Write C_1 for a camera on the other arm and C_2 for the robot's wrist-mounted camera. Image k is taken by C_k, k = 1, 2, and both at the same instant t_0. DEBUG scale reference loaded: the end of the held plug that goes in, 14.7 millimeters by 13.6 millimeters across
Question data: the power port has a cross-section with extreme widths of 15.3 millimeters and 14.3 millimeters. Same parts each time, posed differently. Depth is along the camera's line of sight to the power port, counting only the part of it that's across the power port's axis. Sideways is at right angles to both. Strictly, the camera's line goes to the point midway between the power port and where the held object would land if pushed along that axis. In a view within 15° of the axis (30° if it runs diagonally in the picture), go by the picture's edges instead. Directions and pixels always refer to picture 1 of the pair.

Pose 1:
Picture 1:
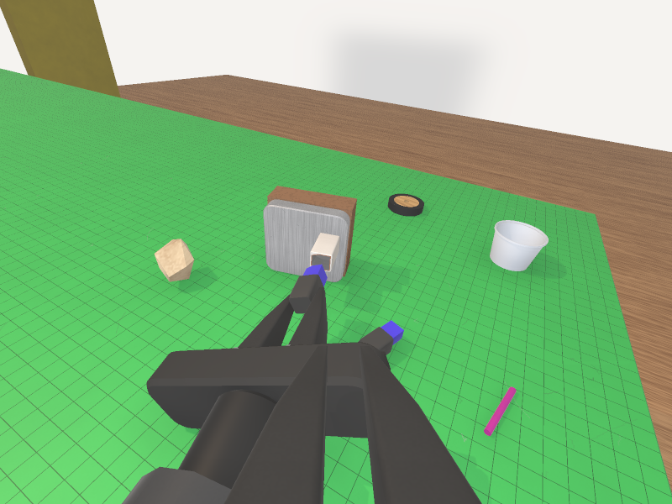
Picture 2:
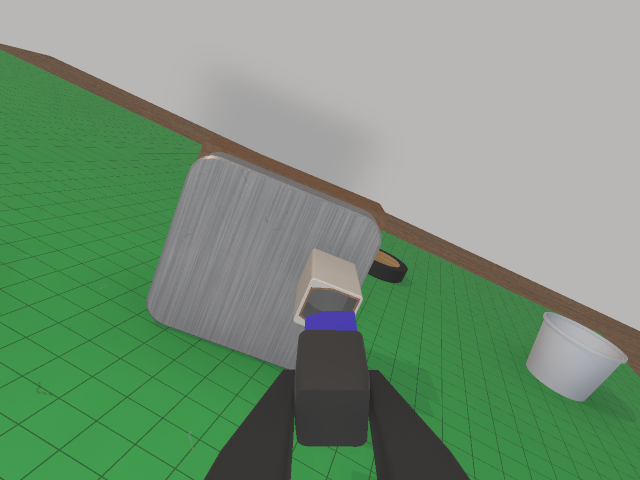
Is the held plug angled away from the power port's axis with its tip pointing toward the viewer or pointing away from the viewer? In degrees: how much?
1.3° toward
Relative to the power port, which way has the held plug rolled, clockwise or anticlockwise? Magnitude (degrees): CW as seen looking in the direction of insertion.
22.2° anticlockwise
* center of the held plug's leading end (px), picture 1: [316, 271]
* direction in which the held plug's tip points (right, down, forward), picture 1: [0.22, -0.56, 0.80]
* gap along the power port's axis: 14.0 mm

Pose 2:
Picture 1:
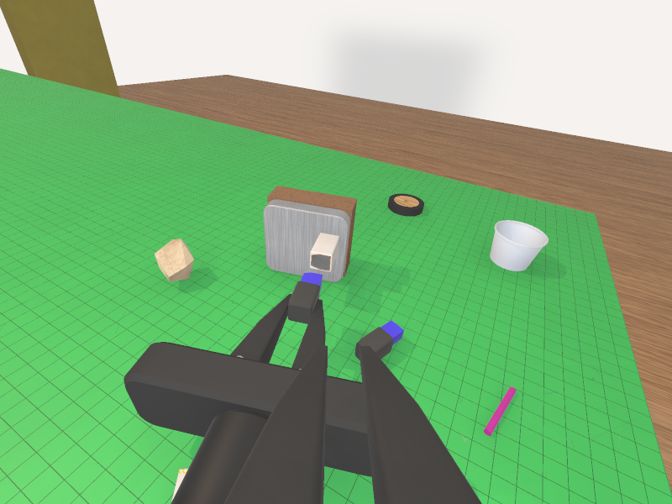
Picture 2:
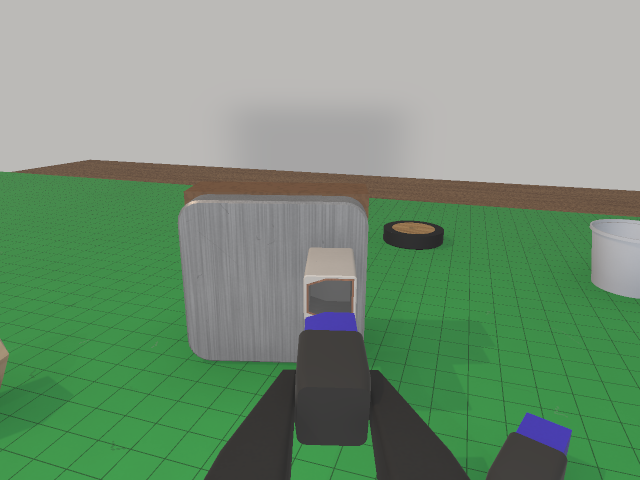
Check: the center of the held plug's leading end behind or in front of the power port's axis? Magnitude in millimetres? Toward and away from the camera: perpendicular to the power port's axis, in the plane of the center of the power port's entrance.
0.1 mm behind
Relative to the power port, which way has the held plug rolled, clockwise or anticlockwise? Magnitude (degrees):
1.6° clockwise
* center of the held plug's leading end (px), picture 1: [312, 279]
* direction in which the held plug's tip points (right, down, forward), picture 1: [0.18, -0.55, 0.82]
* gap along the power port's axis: 23.7 mm
